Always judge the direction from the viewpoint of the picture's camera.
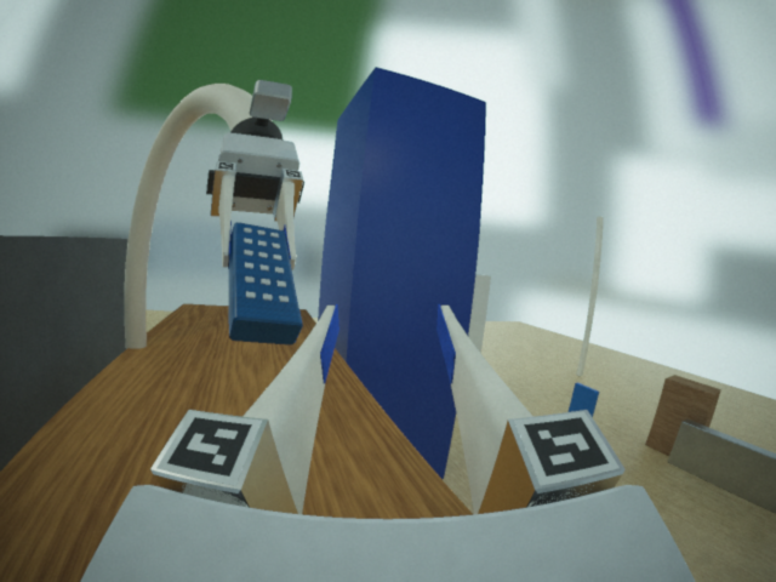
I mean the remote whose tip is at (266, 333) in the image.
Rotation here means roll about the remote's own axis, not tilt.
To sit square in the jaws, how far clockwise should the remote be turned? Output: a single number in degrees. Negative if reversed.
-7
